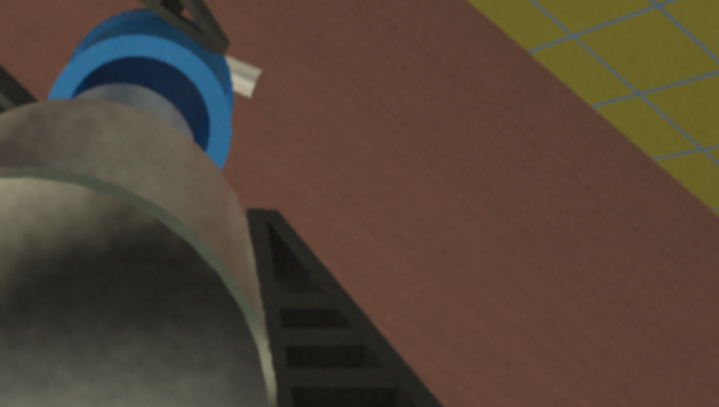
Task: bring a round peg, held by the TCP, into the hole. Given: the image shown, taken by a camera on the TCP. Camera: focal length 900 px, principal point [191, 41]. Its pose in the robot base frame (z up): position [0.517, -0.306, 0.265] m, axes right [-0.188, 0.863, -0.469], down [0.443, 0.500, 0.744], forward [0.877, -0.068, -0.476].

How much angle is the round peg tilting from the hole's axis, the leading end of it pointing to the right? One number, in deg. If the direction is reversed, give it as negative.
0
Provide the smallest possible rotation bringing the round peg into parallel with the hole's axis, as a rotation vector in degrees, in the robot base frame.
[0, 0, 0]
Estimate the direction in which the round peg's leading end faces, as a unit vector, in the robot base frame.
[0.82, -0.11, -0.56]
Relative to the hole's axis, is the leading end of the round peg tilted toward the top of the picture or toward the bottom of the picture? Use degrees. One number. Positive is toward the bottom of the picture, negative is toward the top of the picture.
0
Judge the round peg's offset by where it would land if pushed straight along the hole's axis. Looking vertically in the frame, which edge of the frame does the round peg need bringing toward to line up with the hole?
The bottom edge
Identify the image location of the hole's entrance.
[137, 128]
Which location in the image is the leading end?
[120, 158]
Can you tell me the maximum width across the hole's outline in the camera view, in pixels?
146 px
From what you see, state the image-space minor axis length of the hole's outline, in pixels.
143 px
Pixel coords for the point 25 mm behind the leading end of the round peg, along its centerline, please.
[96, 222]
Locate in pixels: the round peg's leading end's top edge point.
[119, 83]
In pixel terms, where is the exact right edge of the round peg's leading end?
[196, 159]
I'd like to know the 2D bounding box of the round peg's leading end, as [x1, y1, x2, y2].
[44, 83, 195, 232]
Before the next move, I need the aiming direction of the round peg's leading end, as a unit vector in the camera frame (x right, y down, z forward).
[0.01, -0.11, 0.99]
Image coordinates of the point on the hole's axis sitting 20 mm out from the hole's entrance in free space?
[126, 161]
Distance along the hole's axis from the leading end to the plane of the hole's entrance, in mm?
Can't tell exactly when looking along the axis: probably 13 to 27 mm. A look from the side would settle it.
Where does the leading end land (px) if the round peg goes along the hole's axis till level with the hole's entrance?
[134, 118]
